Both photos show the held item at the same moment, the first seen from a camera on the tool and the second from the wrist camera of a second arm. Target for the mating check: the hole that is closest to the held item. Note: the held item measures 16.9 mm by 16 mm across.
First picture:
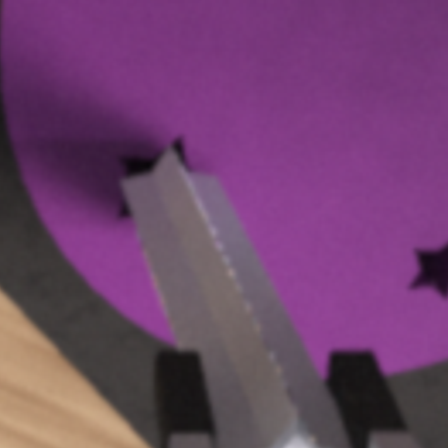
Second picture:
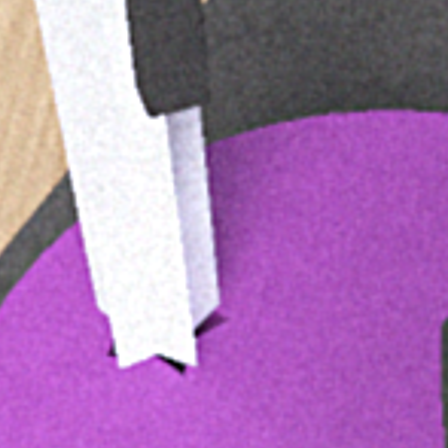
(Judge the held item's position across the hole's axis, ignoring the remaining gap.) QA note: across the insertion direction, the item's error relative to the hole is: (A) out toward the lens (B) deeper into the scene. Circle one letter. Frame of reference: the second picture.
A
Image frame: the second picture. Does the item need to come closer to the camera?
No.
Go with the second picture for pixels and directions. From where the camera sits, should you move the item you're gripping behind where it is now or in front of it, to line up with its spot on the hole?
Behind
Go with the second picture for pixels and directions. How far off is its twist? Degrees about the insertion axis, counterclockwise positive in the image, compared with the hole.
+18
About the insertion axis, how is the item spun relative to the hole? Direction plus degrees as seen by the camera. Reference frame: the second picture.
CCW 18°
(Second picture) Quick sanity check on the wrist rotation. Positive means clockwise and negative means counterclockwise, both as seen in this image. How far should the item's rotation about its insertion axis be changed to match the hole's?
18°
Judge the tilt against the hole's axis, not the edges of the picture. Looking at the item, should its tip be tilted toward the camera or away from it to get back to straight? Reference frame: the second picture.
toward
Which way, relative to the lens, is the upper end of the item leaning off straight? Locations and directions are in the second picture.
Toward the lens
